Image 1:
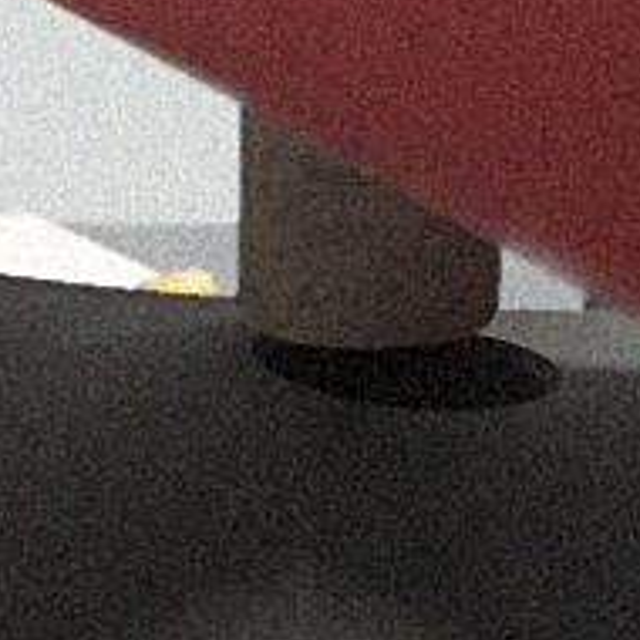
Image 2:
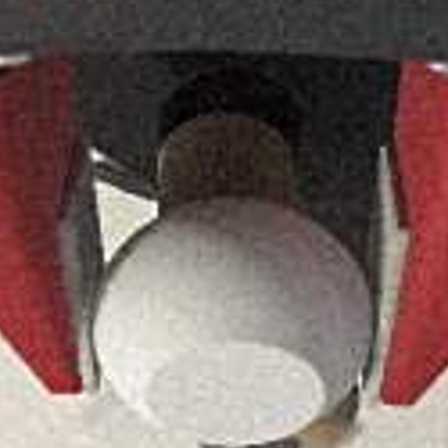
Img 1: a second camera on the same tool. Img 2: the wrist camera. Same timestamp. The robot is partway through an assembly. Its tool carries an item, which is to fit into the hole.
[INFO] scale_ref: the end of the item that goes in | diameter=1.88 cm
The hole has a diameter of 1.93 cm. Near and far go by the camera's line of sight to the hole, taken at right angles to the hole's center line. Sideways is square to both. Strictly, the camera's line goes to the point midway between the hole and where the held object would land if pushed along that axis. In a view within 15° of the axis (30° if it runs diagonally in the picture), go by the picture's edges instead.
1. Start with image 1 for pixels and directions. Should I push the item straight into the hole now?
Not yet. Swing the item's back end 5 degrees right, pivoting on its leading end. Move the item 3.2 mm right and 3.7 mm toward the camera. Then guide it straight in.
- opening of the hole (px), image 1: (407, 359)
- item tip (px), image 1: (367, 316)
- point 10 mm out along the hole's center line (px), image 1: (427, 210)
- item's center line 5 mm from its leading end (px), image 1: (370, 246)
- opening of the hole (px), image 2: (234, 127)
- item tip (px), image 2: (225, 159)
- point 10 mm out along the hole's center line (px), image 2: (233, 167)
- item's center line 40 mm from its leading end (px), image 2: (234, 376)
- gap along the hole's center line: 1.8 mm
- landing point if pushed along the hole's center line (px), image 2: (225, 152)
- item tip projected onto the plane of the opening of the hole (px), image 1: (363, 341)
